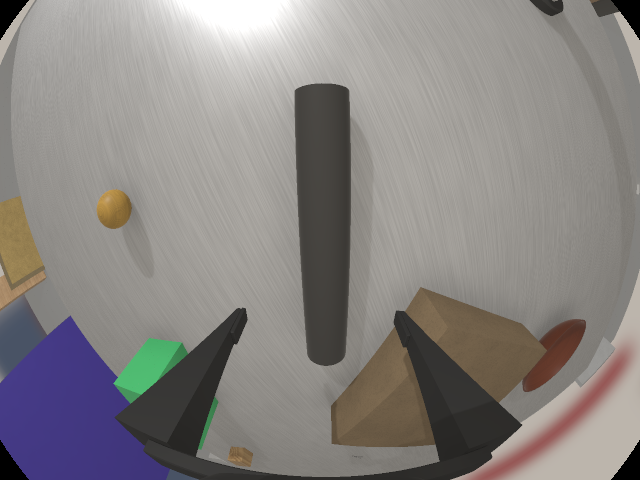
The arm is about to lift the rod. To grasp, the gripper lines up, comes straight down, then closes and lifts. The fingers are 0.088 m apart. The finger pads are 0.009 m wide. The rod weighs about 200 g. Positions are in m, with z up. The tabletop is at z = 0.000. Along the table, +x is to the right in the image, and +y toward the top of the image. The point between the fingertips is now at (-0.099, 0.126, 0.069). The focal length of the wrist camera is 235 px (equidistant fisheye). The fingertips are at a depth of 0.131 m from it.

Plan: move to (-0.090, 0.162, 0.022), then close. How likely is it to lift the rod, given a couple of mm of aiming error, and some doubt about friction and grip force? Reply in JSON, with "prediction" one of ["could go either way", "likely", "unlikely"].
{"prediction": "could go either way"}
